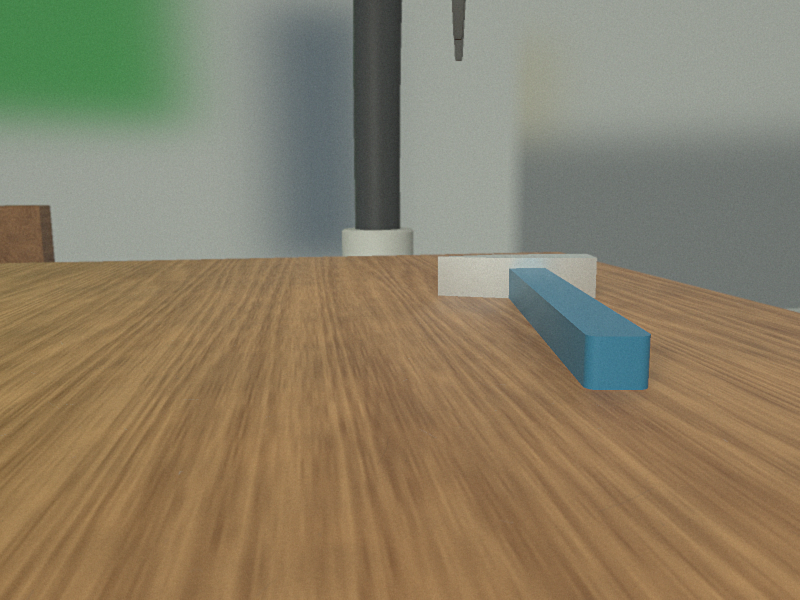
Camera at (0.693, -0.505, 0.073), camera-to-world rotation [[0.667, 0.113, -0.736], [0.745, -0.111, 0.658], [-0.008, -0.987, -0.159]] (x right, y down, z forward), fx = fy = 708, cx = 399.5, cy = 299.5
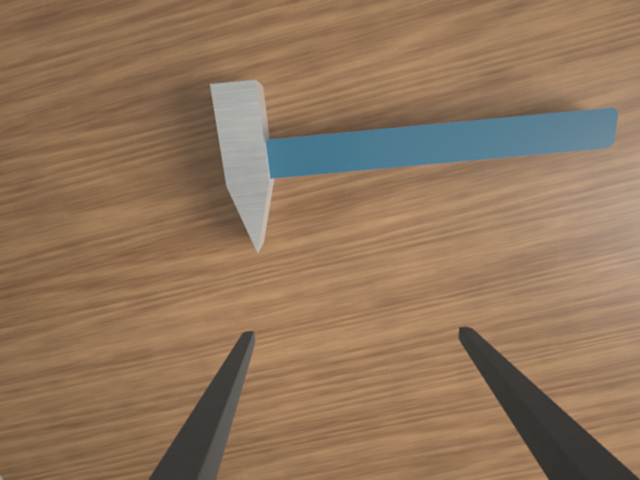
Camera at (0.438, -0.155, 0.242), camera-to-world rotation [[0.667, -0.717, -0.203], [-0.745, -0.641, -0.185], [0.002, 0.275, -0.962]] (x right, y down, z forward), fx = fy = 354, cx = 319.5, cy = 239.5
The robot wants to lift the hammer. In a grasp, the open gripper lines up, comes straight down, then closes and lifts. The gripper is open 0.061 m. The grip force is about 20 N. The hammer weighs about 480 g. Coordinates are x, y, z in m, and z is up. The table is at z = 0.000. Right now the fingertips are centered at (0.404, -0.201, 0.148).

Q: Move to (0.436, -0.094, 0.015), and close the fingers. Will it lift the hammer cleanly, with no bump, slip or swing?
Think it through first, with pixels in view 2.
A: Open fingertips: (187, 71) and (291, 69)
Their height above the table: 0.015 m
Way in: clear.
Between the pads: nothing. They close 0.005 m to the side of it.
Answer: No

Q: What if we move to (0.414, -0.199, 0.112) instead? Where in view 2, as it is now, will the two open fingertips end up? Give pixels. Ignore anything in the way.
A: (285, 266) and (441, 262)

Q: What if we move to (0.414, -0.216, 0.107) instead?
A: (315, 287) and (463, 284)

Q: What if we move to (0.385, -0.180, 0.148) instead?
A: (160, 336) and (364, 332)
